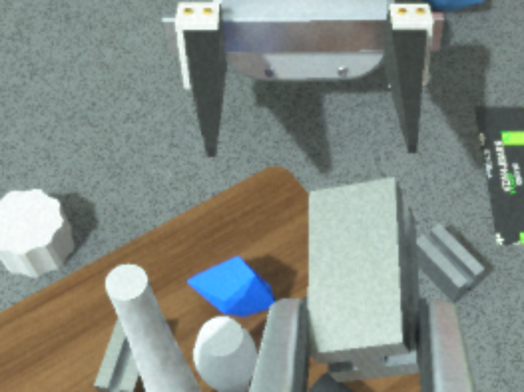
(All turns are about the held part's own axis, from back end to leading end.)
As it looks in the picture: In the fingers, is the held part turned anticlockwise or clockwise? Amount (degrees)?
17 degrees anticlockwise
